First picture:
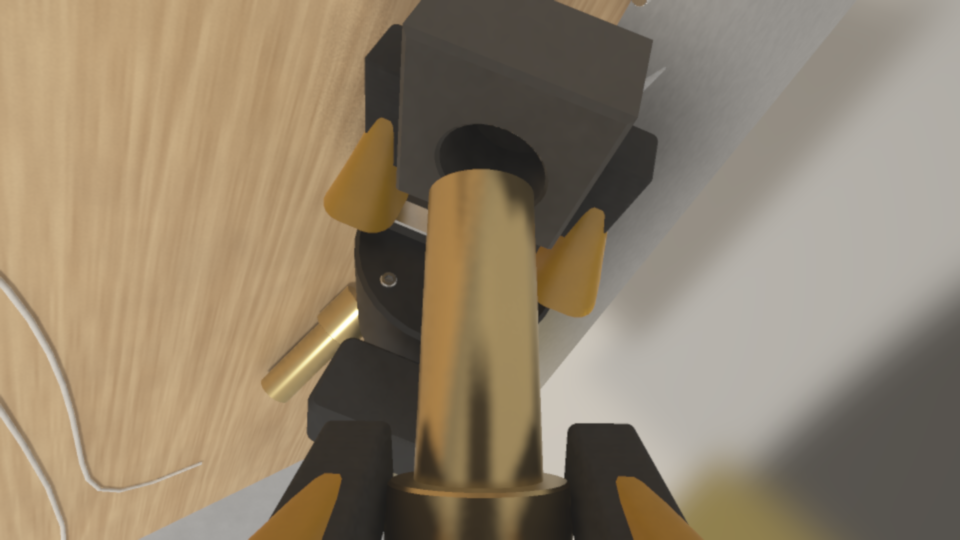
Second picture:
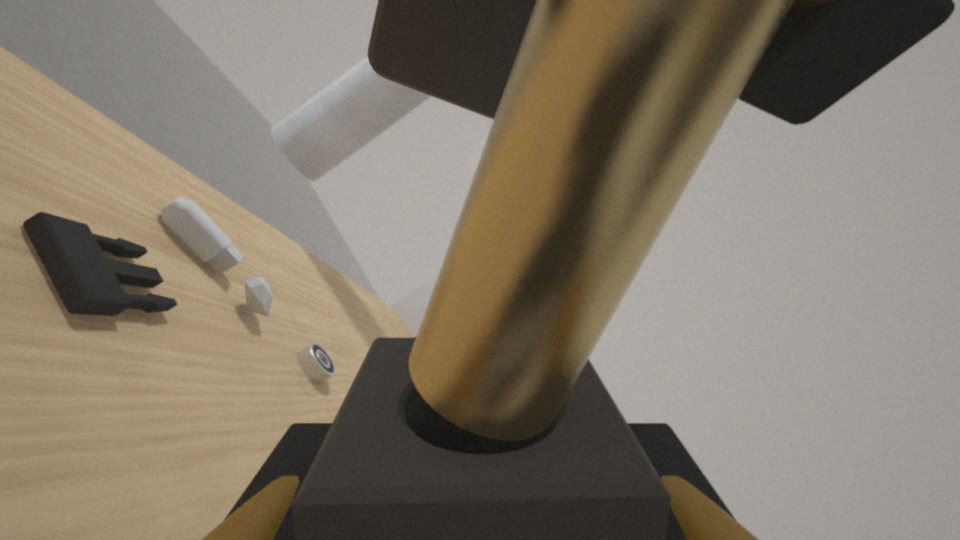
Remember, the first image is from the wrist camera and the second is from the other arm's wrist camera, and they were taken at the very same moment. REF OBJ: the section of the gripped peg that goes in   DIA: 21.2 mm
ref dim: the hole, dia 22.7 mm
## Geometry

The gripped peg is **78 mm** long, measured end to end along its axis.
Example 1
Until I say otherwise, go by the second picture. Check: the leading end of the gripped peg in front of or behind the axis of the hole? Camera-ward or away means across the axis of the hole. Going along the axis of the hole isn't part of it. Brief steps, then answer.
The second picture: tip at (484, 377), hole at (482, 398)
The first picture: tip at (481, 197), hole at (489, 173)
Let g be the gap along the axis, d the offset away from the second picture's camera, and s the offset to the right in the second picture
s ≈ 0.3 mm
In the second picture it looks 2.8 mm out along the axis: 0.85 g + 0.53 d = 2.8
In the first picture it looks 5.1 mm out along the axis: 0.73 g - 0.68 d - 0.02 s = 5.1
Solving: g = 4.8 mm, d = -2.4 mm
Answer: in front
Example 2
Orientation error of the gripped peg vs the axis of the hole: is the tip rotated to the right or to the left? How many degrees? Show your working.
Tip at (484, 377)
30 mm back along its center line: (578, 170)
If it were straight, that would be at (484, 150)
The difference has a component of 89.9 px to the right
At about 8.75 px/mm, that's 89.9 / 8.75 = 10.3 mm
Its back end leans asin(10.3 / 30) = 20° that way, so its tip points to the left
Answer: 20 deg left
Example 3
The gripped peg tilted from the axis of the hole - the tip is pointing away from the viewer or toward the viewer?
away
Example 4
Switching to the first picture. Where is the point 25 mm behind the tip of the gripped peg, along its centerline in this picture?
(480, 318)
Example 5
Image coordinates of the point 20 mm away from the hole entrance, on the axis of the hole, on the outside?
(456, 249)
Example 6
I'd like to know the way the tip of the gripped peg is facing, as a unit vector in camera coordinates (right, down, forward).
[0.01, -0.95, 0.32]
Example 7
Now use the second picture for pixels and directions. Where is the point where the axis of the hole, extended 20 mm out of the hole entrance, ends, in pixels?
(482, 265)
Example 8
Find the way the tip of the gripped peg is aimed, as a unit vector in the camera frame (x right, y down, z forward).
[-0.34, 0.85, 0.40]
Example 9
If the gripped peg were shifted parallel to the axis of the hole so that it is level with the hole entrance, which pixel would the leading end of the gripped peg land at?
(484, 407)
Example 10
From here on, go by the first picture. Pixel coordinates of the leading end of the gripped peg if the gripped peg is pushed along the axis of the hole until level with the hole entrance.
(488, 181)
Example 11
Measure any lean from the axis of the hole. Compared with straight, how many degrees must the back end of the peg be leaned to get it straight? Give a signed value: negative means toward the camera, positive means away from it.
-9°
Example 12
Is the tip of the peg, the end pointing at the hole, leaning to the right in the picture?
No
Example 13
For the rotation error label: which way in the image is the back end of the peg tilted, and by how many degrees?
Right, 20°
